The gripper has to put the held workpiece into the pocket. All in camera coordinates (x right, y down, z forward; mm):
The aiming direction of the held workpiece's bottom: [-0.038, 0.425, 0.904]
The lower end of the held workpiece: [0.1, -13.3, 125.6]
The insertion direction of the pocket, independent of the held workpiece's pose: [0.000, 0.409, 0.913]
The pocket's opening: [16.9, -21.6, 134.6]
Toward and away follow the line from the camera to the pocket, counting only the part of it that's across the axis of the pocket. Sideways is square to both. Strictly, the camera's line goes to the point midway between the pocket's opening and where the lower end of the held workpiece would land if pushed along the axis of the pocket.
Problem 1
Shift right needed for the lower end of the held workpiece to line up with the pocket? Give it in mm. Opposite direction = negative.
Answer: 15.3

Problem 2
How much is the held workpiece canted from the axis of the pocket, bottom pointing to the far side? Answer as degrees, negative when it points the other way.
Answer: -1

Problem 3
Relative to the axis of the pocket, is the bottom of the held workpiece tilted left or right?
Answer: Left

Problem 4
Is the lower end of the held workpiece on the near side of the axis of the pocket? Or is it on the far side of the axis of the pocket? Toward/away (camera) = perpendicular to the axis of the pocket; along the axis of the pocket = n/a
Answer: Near side
